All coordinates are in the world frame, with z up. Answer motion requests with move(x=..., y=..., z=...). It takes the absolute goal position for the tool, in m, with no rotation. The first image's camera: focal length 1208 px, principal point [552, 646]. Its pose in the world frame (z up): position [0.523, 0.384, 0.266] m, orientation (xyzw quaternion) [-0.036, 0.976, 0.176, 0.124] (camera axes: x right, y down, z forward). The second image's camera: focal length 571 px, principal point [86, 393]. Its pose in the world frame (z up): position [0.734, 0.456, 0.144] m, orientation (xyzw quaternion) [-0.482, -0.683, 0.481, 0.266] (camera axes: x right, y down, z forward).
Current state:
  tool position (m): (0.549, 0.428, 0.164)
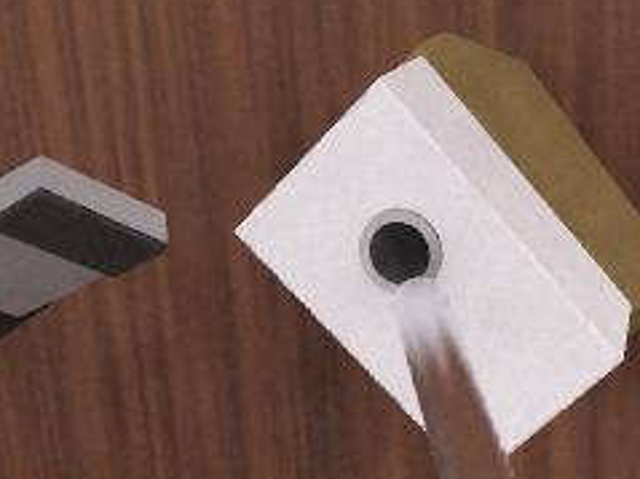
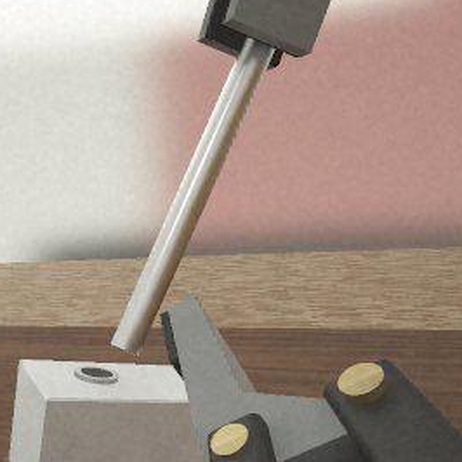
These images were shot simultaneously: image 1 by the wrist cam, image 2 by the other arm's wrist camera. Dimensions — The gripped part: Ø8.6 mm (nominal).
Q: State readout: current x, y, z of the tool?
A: (0.549, 0.428, 0.164)
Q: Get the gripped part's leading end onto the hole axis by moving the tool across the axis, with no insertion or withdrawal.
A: move(x=0.553, y=0.422, z=0.166)
